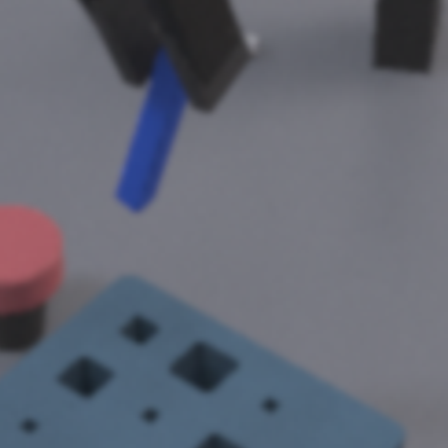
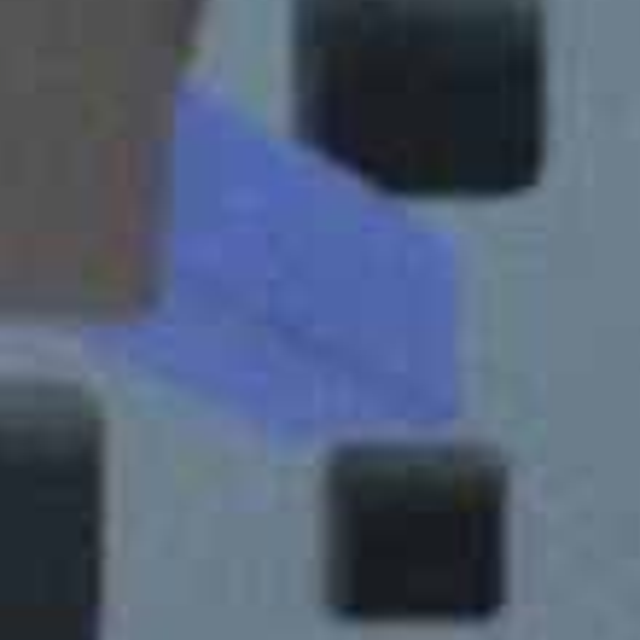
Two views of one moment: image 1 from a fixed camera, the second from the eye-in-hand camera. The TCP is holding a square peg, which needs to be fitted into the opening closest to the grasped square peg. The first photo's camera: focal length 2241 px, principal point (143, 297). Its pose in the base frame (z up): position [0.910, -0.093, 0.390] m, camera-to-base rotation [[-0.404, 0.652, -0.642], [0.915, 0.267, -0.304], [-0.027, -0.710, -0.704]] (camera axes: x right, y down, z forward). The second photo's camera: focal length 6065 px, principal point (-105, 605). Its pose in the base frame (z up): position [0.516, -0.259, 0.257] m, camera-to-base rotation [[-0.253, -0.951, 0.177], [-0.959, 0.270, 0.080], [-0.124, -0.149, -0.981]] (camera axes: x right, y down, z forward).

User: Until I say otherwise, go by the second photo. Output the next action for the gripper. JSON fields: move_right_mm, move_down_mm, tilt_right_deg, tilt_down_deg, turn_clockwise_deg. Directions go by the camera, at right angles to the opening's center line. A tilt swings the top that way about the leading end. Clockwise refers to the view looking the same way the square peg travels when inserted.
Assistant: {"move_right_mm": 0.1, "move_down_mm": -0.1, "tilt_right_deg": 16, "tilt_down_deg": 0, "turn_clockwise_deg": 1}
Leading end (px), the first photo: (134, 197)
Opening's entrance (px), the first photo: (139, 329)
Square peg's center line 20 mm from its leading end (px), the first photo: (151, 144)
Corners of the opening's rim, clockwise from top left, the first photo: (116, 331), (137, 313), (162, 327), (141, 346)
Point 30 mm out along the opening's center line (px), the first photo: (135, 241)
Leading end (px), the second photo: (365, 338)
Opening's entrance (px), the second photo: (414, 531)
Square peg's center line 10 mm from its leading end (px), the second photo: (270, 287)
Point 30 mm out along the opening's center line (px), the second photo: (383, 406)
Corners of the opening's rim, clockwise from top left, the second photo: (323, 440), (507, 440), (506, 622), (321, 622)
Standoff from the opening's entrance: 43.9 mm
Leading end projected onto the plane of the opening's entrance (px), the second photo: (413, 533)
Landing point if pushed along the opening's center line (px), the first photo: (139, 329)
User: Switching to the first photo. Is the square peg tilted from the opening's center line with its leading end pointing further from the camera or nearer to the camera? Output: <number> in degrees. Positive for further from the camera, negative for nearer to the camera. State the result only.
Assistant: 11
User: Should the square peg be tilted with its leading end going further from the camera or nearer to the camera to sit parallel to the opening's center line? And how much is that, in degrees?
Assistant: 11° nearer
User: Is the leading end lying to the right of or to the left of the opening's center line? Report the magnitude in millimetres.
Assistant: 0.1 mm right
